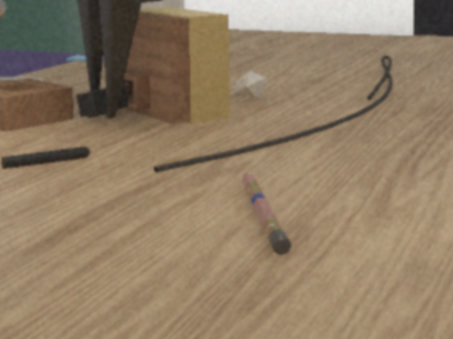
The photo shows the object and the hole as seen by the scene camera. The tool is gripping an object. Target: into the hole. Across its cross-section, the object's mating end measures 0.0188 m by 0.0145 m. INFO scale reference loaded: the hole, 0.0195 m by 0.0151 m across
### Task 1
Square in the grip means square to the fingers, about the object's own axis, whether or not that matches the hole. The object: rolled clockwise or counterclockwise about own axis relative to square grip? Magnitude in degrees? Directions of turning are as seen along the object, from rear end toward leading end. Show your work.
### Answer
Across its leading end, its midline runs from (116, 85) to (121, 107)
Square in the fingers, that would run from (119, 86) to (118, 106)
So it's rolled about 27° counterclockwise
Final answer: Counterclockwise, 27°
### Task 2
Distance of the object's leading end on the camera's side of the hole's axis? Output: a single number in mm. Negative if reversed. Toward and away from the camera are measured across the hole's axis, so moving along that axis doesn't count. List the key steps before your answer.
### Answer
Leading end at (119, 96), hole at (126, 90)
Gap along the axis ≈ 3.8 mm
Pushed straight in, it lands at (124, 95)
Its miss has a component of 2.7 px away from the camera
Scale that way ≈ 0.73 px/mm
Offset = 2.7 / 0.73 = 3.7 mm
Final answer: -3.7
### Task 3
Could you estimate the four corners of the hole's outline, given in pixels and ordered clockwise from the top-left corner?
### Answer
(119, 77), (133, 81), (134, 104), (119, 100)
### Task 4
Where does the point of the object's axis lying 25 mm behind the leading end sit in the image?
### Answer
(86, 104)
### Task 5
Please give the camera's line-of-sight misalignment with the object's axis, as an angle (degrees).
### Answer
57°
